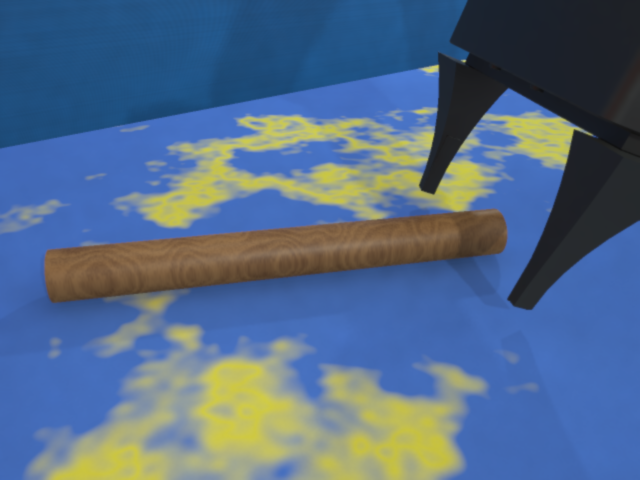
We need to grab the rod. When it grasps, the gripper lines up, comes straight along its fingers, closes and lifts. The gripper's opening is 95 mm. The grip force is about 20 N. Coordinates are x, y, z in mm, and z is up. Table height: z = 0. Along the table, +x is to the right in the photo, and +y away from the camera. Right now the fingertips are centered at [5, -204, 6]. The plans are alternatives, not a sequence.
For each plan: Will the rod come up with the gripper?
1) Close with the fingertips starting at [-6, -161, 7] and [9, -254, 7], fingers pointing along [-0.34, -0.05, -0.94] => Yes.
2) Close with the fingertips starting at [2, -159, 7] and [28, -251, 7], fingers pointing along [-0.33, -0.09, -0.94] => Yes.
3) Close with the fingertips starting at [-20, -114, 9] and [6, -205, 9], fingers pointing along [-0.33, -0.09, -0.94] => No.
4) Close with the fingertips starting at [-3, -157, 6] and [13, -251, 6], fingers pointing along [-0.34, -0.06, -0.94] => Yes.
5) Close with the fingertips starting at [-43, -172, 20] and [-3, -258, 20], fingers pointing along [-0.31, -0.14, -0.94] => No.
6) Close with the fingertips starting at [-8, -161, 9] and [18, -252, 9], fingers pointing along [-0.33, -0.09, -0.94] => Yes.
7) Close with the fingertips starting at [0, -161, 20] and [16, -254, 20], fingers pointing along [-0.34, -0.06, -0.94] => No.
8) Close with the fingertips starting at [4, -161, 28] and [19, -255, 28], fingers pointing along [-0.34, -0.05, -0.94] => No.
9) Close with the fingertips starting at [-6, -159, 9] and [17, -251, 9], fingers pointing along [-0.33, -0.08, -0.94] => Yes.
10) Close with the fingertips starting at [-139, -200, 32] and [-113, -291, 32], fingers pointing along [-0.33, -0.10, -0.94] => No.
